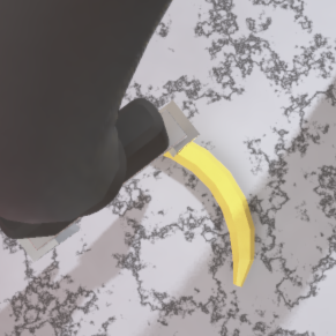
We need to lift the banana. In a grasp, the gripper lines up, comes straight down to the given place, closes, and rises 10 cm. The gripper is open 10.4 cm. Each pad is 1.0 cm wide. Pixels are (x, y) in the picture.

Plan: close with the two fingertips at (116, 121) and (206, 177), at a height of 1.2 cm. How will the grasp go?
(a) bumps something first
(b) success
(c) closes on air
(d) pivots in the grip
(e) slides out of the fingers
a
